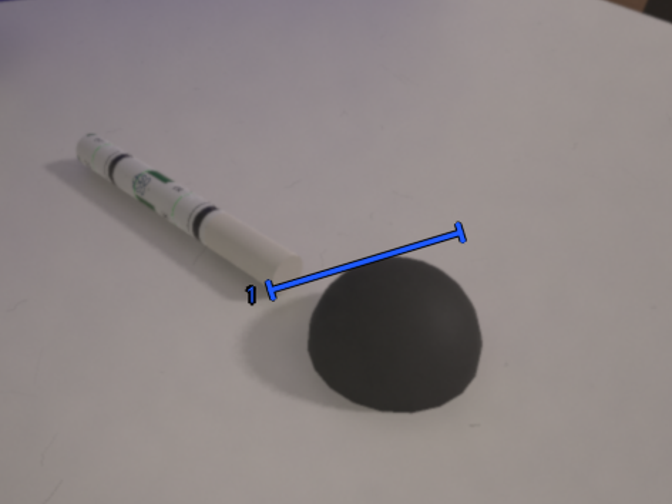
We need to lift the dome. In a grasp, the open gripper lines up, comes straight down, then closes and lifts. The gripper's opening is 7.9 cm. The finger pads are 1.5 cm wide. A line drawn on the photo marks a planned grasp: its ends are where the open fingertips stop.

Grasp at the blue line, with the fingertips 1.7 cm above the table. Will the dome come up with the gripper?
No
